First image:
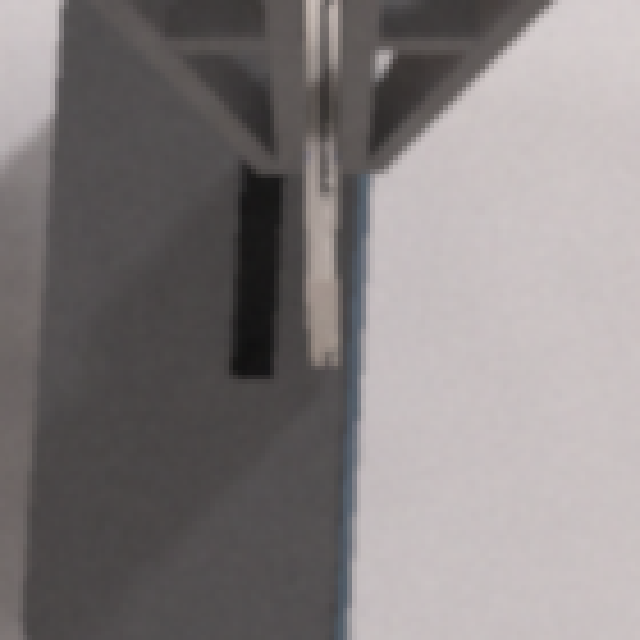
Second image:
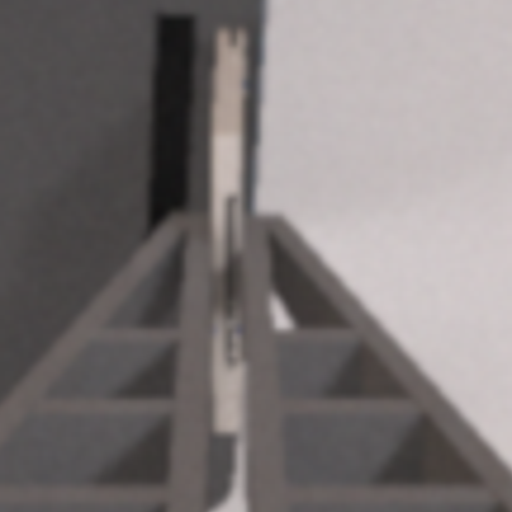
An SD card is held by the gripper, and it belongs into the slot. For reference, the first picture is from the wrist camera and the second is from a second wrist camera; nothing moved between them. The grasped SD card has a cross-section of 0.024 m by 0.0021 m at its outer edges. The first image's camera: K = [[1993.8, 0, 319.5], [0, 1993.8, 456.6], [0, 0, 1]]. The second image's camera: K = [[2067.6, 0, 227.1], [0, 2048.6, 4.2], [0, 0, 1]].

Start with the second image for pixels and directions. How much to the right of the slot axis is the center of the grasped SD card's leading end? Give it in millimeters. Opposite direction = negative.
5.5
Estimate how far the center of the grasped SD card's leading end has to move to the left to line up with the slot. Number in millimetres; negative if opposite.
5.5
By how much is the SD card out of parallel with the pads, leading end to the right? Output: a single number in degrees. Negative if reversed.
1
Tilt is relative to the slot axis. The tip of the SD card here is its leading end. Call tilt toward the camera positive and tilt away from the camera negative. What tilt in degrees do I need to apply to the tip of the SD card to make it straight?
+3°
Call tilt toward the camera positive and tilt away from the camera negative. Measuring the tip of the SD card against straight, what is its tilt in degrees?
-3°
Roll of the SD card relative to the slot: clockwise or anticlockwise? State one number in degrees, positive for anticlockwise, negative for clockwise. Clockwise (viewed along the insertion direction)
3
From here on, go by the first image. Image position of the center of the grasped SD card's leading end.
(325, 223)
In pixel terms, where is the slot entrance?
(259, 226)
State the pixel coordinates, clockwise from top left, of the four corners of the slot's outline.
(245, 75), (290, 77), (274, 380), (228, 377)
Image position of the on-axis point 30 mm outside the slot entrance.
(244, 137)
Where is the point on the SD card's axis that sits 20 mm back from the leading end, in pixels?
(323, 154)
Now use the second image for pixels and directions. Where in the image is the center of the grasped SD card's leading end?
(231, 158)
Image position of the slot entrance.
(170, 147)
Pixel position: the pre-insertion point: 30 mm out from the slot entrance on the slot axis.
(158, 280)
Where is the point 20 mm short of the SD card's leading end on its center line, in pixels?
(228, 233)
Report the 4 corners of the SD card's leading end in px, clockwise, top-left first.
(219, 29), (243, 29), (242, 282), (219, 282)
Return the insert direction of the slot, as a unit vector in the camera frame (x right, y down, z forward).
[0.00, -0.28, 0.96]
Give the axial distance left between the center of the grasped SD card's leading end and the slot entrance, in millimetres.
2.2
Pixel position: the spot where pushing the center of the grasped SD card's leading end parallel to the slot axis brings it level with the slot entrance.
(231, 149)
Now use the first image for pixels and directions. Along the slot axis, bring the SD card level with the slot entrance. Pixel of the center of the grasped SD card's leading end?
(325, 228)
